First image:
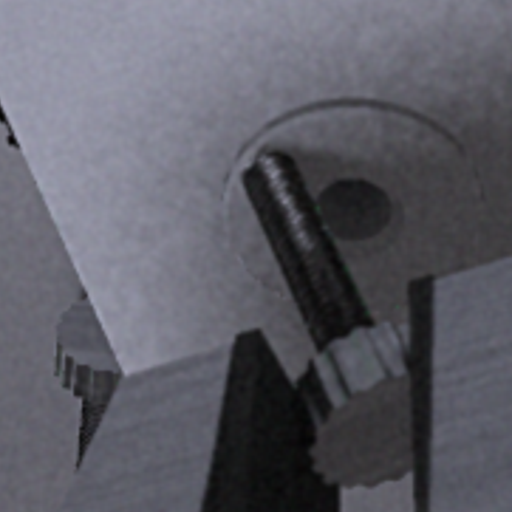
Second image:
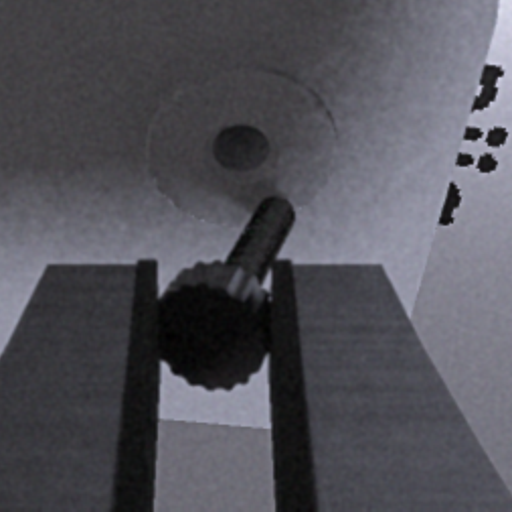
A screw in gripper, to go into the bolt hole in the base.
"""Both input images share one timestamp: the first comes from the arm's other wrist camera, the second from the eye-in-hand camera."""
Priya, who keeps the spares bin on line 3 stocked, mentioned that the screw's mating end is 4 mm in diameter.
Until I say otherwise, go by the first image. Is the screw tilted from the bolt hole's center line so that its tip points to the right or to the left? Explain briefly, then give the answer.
Tip at (268, 171)
20 mm back along its center line: (372, 392)
If it were straight, that would be at (247, 385)
The difference has a component of 124.6 px to the right
At about 17.38 px/mm, that's 124.6 / 17.38 = 7.2 mm
Its tail end leans asin(7.2 / 20) = 21° that way, so its tip points to the left
Answer: left

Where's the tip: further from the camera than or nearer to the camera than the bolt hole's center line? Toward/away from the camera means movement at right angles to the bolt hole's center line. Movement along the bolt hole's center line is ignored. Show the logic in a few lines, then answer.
The first image: tip at (268, 171), bolt hole at (352, 218)
The second image: tip at (276, 213), bolt hole at (241, 154)
Let g be the gap along the axis, d the offset away from the first image's camera, and s the offset to the right in the first image
s ≈ -6.0 mm
In the first image it looks -3.1 mm out along the axis: 0.63 g + 0.78 d + 0.03 s = -3.1
In the second image it looks 5.8 mm out along the axis: 0.6 g - 0.71 d - 0.37 s = 5.8
Solving: g = 0.8 mm, d = -4.4 mm
Answer: nearer

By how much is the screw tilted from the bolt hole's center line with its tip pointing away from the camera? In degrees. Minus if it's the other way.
-5
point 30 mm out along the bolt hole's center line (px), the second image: (249, 404)
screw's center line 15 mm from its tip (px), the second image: (234, 288)
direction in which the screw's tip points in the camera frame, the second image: [0.29, -0.27, 0.92]
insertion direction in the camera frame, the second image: [0.00, -0.50, 0.87]
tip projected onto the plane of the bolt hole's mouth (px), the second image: (276, 208)
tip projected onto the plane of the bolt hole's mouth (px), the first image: (268, 163)
